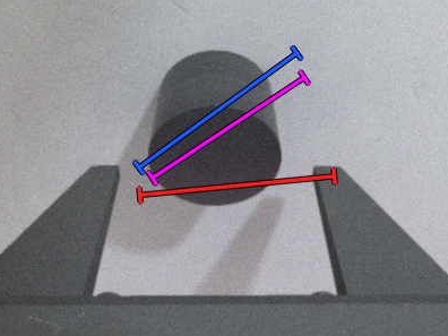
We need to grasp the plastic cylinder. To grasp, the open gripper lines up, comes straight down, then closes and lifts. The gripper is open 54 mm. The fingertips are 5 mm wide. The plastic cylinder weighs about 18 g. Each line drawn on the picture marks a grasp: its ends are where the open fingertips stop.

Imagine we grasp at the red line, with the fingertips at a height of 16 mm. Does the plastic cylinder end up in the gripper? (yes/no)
no
